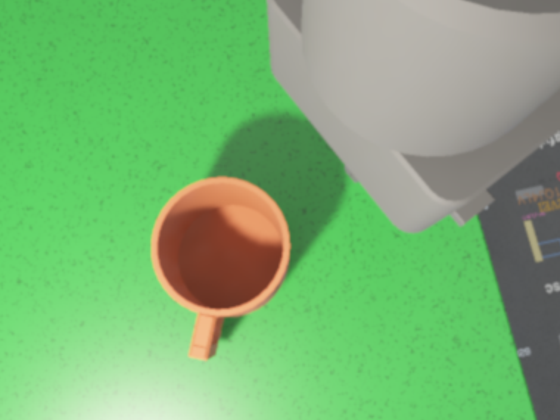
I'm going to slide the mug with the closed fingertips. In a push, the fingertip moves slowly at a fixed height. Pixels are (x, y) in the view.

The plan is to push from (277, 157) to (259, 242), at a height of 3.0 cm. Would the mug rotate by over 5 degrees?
Yes
